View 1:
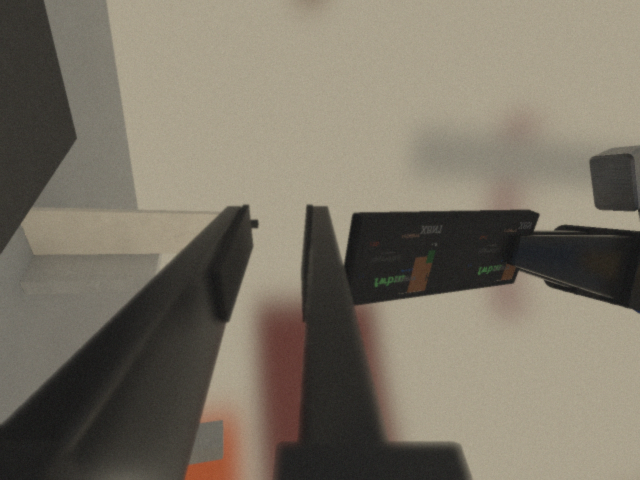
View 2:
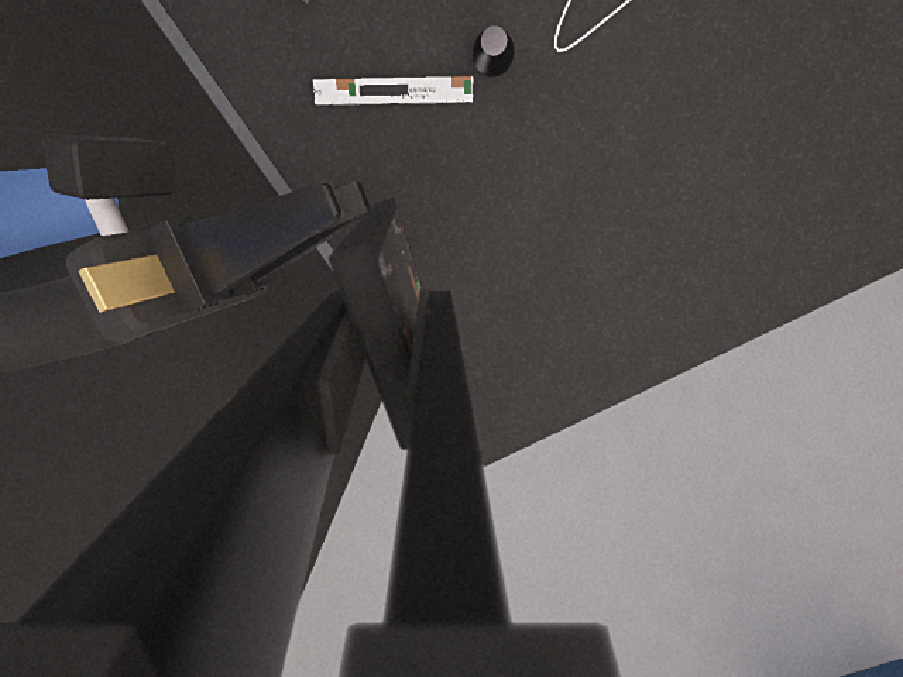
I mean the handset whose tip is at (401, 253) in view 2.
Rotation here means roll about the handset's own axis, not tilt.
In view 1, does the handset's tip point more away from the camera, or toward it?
Toward
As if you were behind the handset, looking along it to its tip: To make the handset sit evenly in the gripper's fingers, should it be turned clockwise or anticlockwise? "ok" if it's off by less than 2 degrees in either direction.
Clockwise
